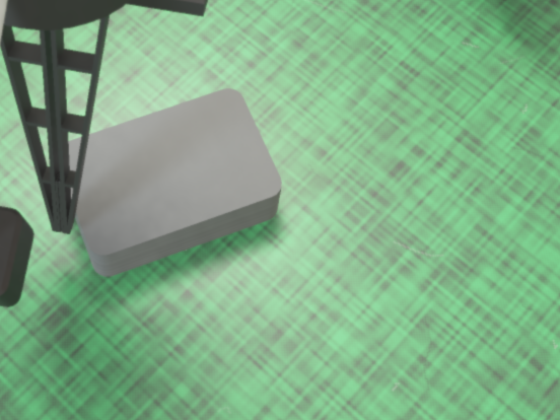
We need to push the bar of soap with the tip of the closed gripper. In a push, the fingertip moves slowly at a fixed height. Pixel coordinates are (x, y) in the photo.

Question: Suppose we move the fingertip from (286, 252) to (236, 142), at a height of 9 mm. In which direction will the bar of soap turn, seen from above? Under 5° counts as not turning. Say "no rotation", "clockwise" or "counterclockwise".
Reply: counterclockwise
